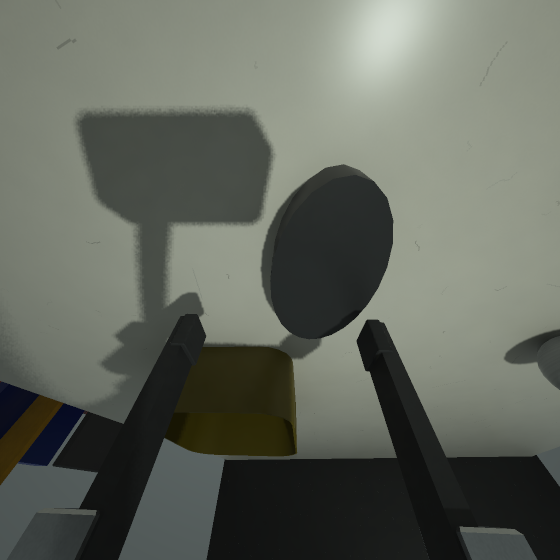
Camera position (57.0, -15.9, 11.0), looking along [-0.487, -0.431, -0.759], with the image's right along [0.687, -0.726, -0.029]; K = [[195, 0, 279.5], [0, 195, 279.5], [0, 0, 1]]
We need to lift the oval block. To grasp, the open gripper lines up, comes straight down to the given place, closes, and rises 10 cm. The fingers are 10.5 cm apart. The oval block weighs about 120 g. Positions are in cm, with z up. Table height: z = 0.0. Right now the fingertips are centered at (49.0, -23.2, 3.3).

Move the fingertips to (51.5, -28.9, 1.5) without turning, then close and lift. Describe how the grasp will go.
A finger hits the oval block on the way in.

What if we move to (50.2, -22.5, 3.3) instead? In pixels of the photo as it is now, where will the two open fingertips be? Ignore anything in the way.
(201, 312) and (371, 317)

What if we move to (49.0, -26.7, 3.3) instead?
(243, 345) and (386, 350)
